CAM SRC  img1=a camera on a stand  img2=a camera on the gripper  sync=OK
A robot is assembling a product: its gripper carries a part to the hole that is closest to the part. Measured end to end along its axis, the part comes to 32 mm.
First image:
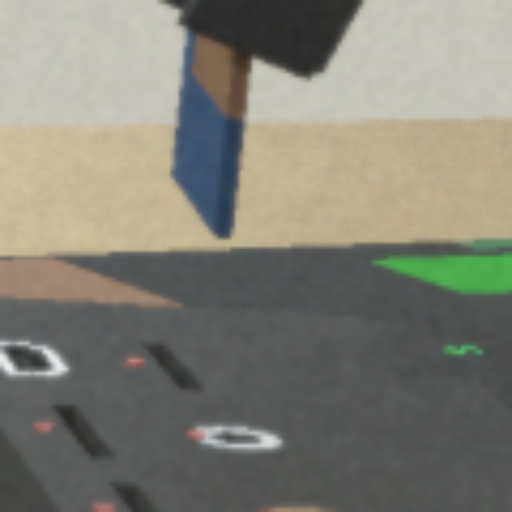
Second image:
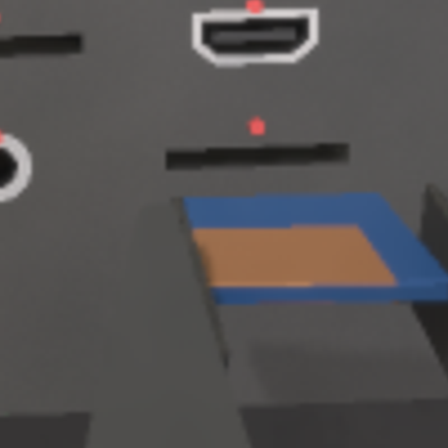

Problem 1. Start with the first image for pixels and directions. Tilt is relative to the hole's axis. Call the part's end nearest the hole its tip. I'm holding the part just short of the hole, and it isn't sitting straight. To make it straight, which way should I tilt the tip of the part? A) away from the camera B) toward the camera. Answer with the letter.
B
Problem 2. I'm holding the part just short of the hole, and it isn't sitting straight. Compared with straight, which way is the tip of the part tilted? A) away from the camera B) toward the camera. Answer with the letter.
A
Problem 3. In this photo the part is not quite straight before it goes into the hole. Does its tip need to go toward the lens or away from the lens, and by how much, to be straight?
Toward the lens, 5°
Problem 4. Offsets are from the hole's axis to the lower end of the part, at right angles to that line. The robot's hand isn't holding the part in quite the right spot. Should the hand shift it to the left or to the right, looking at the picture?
It should shift it to the left.
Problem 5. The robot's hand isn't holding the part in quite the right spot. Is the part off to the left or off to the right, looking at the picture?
It's off to the right.
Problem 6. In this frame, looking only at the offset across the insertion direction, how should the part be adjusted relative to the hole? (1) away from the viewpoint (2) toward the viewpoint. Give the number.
1
